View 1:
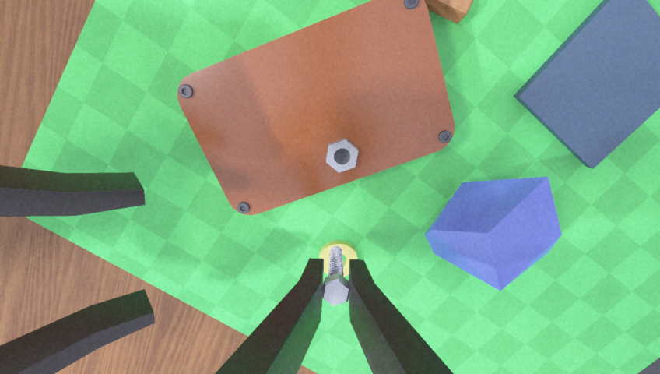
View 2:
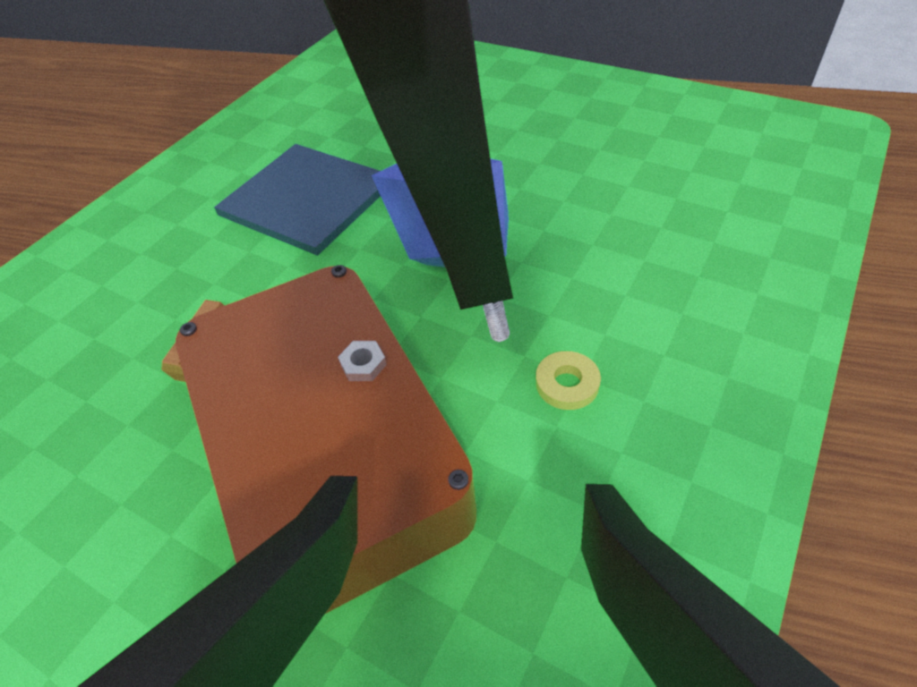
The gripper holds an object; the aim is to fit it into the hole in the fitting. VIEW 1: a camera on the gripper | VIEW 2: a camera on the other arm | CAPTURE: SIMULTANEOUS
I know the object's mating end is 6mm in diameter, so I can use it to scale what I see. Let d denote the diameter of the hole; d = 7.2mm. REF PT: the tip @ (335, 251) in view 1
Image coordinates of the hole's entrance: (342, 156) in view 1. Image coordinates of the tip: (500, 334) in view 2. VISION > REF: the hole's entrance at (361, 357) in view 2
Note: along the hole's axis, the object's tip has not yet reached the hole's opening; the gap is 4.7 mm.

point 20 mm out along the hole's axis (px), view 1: (344, 169)
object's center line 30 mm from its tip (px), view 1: (336, 283)
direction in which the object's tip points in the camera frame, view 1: [0.02, -0.20, 0.98]
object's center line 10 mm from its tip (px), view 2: (495, 314)
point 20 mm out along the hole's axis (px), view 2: (348, 314)
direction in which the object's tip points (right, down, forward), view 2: [0.20, 0.59, 0.78]
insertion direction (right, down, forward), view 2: [0.07, 0.64, 0.77]
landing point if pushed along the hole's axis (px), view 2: (500, 343)
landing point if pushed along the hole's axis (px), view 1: (335, 246)

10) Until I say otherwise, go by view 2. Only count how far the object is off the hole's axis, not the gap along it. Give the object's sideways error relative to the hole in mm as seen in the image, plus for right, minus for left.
+44 mm

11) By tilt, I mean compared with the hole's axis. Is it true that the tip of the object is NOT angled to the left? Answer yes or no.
yes
